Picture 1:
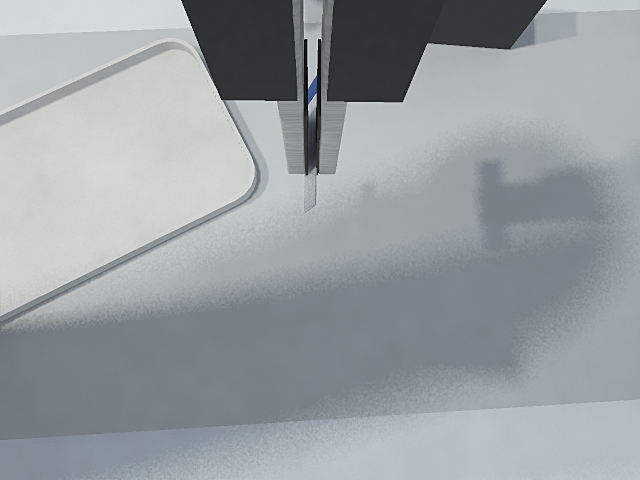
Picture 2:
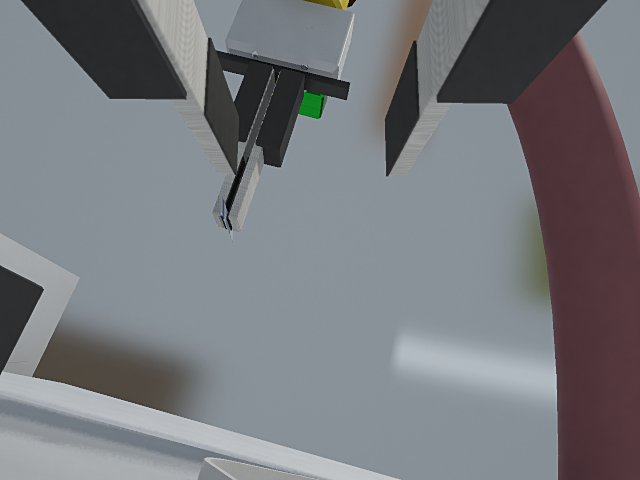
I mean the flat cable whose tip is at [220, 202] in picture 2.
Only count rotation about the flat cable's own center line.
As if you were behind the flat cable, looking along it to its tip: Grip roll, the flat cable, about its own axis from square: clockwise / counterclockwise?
Clockwise
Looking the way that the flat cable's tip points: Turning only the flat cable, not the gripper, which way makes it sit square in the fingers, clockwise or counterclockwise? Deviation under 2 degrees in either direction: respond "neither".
Counterclockwise
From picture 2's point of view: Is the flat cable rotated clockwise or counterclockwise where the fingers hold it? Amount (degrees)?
Counterclockwise, 18.4 degrees
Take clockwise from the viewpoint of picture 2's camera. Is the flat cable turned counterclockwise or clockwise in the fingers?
Counterclockwise
